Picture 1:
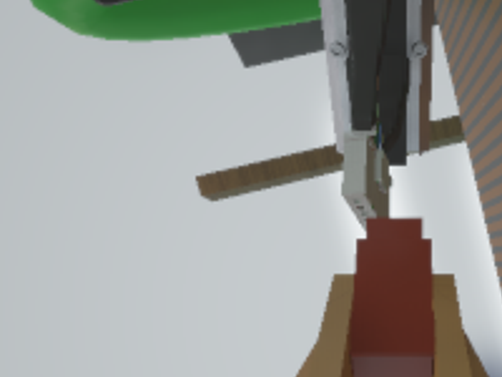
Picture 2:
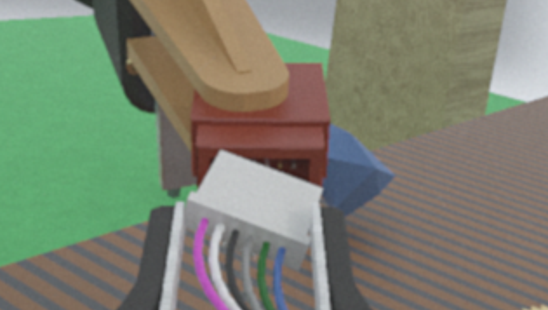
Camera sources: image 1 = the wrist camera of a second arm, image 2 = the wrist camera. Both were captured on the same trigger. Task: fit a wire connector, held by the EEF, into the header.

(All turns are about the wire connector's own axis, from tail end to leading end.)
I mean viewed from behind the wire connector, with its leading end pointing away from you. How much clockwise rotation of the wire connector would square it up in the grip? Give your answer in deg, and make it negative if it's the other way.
-14
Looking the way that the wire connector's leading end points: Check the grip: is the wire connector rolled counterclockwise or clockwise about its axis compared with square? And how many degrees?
clockwise, 14 degrees
